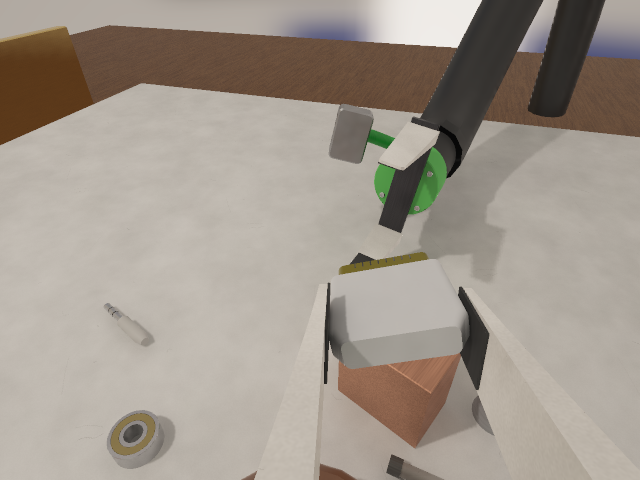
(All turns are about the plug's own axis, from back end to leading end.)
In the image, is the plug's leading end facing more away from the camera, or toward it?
Away
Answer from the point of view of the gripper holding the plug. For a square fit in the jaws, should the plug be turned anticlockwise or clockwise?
Clockwise
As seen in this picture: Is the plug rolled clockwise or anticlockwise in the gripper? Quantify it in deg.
13° anticlockwise
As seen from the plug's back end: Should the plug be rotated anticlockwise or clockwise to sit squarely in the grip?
Clockwise
